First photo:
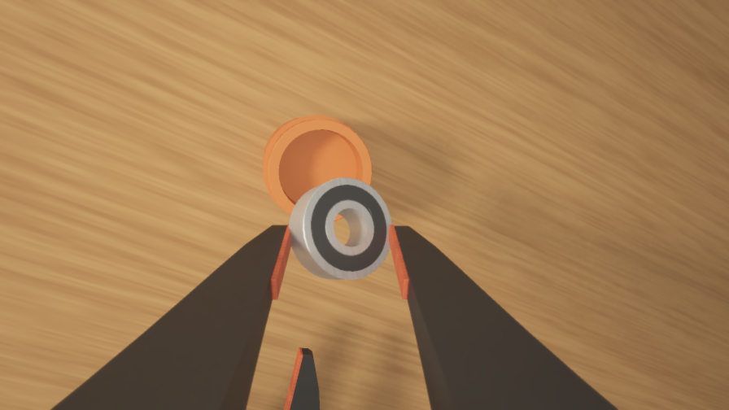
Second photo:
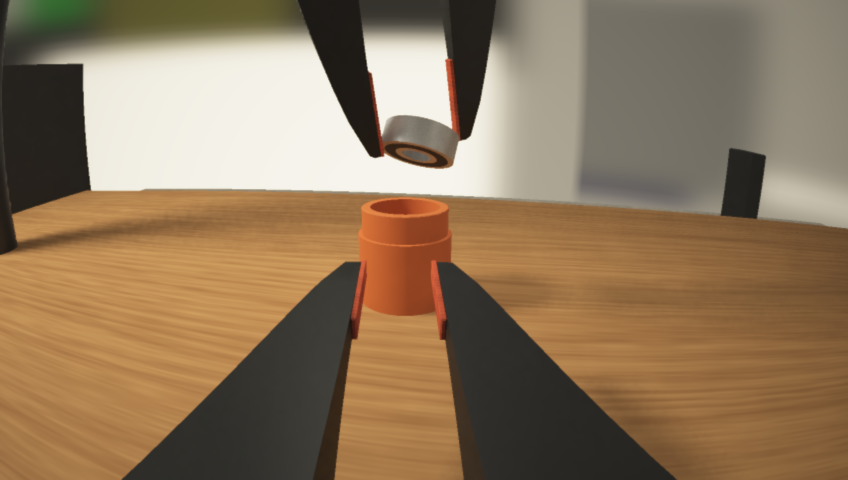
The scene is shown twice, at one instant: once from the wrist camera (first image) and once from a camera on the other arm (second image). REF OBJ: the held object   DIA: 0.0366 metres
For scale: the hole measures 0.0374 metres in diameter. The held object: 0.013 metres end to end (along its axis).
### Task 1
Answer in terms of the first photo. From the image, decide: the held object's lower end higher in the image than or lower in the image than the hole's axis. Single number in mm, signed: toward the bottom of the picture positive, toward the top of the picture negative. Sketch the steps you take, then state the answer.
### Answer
Leading end at (333, 231), hole at (321, 172)
Gap along the axis ≈ 29.1 mm
Pushed straight in, it lands at (323, 215)
Its miss has a component of 43.4 px toward the bottom of the picture
Scale that way ≈ 2.22 px/mm
Offset = 43.4 / 2.22 = 19.5 mm
=> 19.5
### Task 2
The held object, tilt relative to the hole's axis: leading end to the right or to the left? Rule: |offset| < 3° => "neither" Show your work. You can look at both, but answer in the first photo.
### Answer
Leading end at (333, 231)
10 mm back along its center line: (346, 228)
If it were straight, that would be at (338, 237)
The difference has a component of 8.6 px to the right
At about 2.73 px/mm, that's 8.6 / 2.73 = 3.2 mm
Its back end leans asin(3.2 / 10) = 19° that way, so its leading end points to the left
=> Left
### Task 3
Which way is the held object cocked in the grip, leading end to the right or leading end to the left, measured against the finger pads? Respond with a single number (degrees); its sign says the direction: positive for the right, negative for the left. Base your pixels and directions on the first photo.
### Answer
-28
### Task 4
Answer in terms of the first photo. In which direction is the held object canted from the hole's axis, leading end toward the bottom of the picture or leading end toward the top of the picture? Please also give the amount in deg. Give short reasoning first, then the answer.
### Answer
Leading end at (333, 231)
10 mm back along its center line: (346, 228)
If it were straight, that would be at (338, 237)
The difference has a component of 8.2 px toward the top of the picture
At about 2.68 px/mm, that's 8.2 / 2.68 = 3.1 mm
Its back end leans asin(3.1 / 10) = 18° that way, so its leading end points toward the bottom of the picture
=> 18° down
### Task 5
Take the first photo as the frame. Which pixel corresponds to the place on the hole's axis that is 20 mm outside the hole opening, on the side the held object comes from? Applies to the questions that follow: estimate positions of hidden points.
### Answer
(328, 177)
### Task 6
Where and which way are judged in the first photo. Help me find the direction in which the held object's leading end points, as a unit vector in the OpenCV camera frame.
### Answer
[-0.52, 0.16, 0.84]
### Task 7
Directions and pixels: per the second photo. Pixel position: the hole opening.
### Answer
(405, 206)
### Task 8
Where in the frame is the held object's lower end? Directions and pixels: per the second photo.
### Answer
(416, 155)
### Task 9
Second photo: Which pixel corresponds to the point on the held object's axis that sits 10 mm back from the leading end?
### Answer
(420, 136)
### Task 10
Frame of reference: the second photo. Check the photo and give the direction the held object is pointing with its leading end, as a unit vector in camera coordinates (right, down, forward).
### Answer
[-0.23, 0.97, -0.10]
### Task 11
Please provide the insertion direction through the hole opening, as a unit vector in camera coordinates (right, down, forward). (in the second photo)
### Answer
[-0.01, 0.96, 0.29]
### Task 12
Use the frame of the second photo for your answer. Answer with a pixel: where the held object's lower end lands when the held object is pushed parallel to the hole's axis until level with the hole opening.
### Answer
(415, 214)
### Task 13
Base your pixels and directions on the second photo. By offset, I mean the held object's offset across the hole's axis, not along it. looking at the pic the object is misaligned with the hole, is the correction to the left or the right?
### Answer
to the left
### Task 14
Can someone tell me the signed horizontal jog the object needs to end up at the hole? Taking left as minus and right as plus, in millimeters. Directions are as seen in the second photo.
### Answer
-5.2 mm
